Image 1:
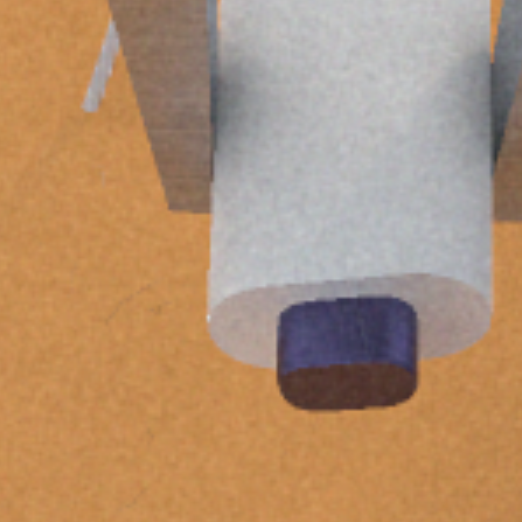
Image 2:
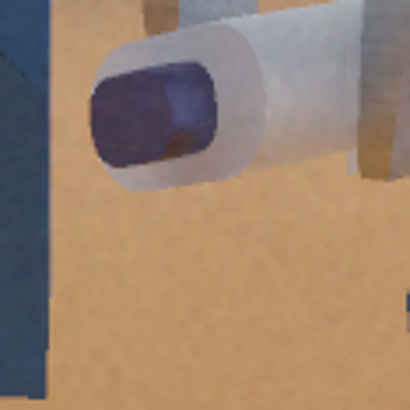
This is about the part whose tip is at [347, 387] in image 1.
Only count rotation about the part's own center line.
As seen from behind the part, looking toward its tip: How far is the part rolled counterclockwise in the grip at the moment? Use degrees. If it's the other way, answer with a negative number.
-12
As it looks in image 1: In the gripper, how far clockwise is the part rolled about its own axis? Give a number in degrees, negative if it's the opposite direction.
-12
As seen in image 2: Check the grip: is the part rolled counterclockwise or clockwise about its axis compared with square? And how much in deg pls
12° counterclockwise
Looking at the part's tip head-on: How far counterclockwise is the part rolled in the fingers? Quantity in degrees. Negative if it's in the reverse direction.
12
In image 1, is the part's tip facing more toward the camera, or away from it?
toward
